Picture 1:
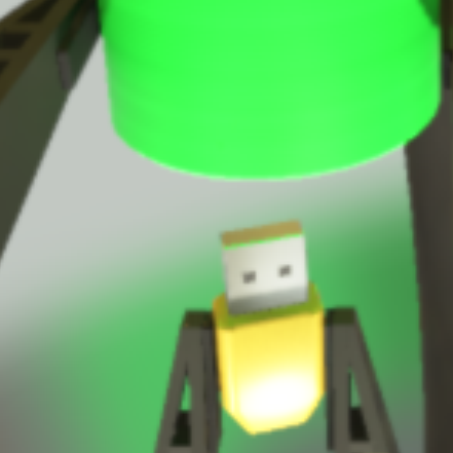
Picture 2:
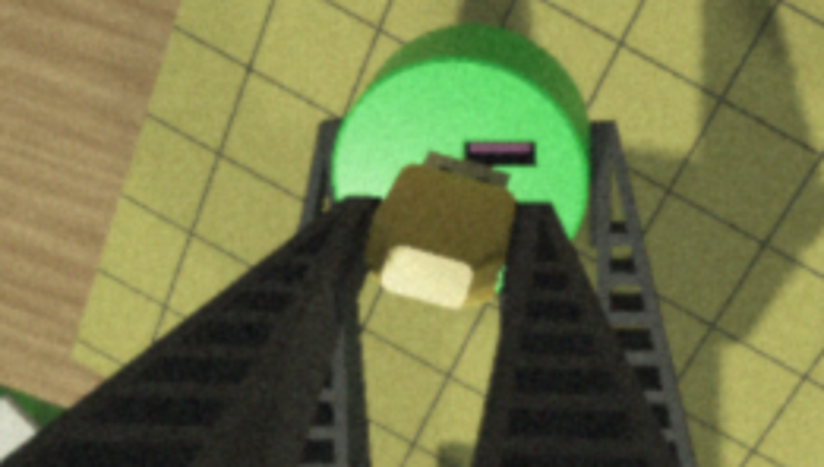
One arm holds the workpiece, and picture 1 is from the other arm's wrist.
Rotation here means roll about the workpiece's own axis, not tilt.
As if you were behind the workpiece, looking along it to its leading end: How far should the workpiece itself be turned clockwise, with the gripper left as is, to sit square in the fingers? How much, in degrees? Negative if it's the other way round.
-15

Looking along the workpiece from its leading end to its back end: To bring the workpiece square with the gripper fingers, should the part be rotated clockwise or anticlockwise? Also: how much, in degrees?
Clockwise, 15°
